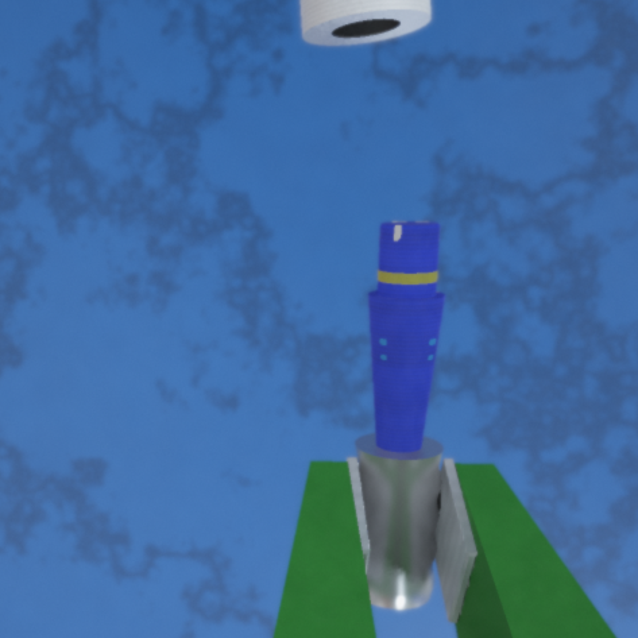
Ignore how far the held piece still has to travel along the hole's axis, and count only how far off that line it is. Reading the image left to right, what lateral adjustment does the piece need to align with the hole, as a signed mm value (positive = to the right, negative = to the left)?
-4 mm
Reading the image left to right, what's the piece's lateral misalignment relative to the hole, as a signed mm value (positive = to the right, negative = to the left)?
+4 mm
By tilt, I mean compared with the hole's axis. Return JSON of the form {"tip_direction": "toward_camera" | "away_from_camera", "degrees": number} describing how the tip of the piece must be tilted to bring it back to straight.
{"tip_direction": "away_from_camera", "degrees": 6}
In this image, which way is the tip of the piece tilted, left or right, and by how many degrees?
Right, 5 degrees
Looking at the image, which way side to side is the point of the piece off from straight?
Right
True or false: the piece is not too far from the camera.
False
